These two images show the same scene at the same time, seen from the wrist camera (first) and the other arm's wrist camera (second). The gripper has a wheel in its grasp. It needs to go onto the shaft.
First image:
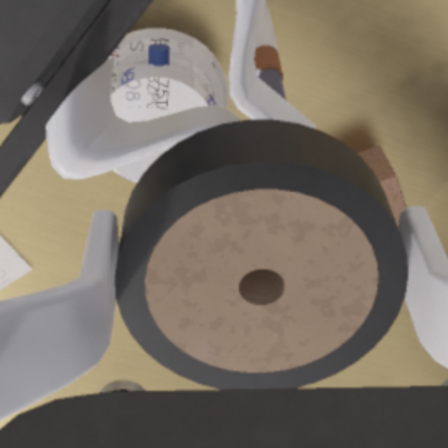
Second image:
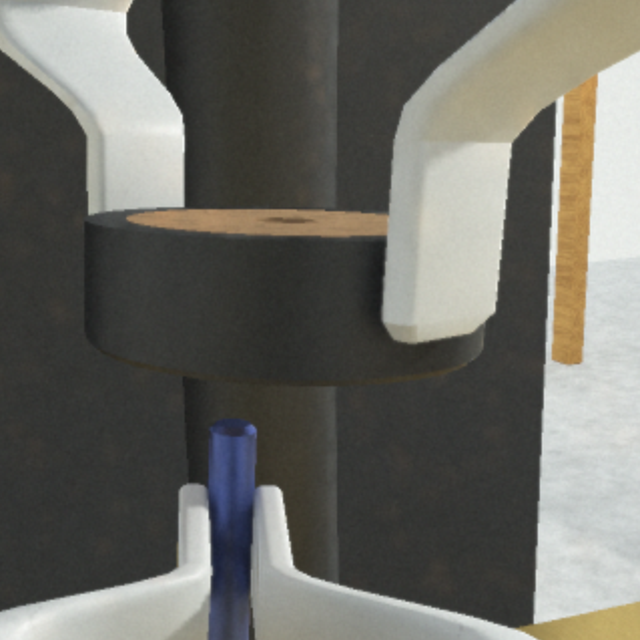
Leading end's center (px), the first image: (256, 234)
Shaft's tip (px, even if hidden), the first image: (289, 192)
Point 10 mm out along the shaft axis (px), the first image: (295, 224)
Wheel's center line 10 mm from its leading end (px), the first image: (260, 271)
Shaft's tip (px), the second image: (233, 423)
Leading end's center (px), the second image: (279, 339)
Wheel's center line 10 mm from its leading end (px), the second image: (283, 254)
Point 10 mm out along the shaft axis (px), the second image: (235, 345)
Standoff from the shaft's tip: 11.8 mm
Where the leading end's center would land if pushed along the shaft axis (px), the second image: (275, 435)
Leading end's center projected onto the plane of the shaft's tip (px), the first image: (252, 197)
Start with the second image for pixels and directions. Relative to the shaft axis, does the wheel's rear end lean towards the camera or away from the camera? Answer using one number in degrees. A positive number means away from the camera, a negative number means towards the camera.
0
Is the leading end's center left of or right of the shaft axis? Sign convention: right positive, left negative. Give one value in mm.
+5.3
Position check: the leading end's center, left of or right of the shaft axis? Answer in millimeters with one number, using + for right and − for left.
+5.3
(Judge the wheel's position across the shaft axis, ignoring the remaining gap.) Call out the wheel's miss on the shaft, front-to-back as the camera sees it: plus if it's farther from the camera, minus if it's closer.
-4.4 mm
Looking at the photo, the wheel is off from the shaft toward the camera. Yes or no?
Yes
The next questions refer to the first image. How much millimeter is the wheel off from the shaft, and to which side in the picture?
6.9 mm to the left
